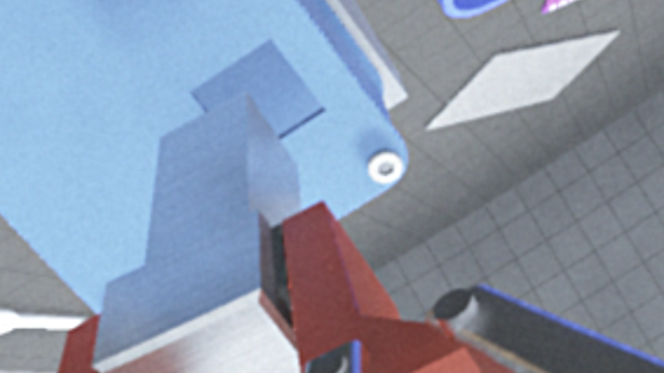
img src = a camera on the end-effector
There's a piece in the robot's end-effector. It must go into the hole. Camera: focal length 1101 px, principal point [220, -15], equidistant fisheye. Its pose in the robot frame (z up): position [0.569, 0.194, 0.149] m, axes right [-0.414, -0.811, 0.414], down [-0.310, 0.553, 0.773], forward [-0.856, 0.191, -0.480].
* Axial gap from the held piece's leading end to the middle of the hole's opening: 11.3 mm
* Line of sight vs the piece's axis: 30°
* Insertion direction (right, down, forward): [-0.02, -0.35, 0.94]
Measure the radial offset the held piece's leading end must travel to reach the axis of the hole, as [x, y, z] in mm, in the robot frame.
[0.0, -7.0, 0.0]
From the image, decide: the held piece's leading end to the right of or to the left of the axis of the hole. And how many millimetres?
6.0 mm left
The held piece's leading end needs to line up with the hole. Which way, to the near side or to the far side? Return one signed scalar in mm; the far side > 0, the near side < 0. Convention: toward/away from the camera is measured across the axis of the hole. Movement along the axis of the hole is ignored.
-3.7
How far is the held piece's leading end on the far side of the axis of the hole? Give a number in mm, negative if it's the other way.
3.7
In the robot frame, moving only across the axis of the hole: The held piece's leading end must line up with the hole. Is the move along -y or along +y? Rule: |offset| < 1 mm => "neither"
-y
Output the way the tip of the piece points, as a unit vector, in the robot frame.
[-0.69, -0.04, -0.73]
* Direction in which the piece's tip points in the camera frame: [0.01, -0.37, 0.93]
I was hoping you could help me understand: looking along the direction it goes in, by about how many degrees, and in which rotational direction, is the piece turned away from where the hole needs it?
4° clockwise
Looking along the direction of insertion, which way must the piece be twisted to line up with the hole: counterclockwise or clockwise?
counterclockwise
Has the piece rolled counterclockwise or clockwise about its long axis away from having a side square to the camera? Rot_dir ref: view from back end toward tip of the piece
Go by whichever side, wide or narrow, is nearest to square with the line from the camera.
Counterclockwise
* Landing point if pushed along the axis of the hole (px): [228, 121]
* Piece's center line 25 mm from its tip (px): [228, 227]
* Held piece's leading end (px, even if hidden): [229, 150]
